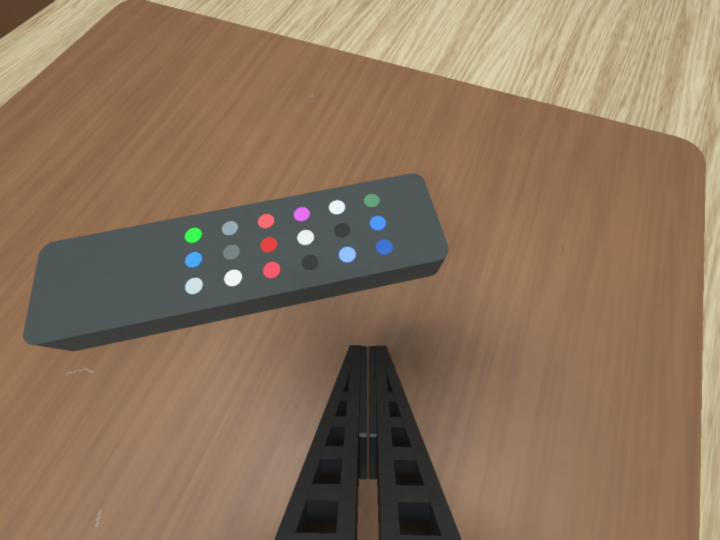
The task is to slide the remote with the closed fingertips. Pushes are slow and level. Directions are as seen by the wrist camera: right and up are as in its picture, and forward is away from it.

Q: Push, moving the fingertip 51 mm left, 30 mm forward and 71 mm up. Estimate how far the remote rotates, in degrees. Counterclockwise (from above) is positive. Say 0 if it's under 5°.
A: 33

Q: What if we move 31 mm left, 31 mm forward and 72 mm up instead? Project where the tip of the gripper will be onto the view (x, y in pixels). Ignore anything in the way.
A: (301, 196)
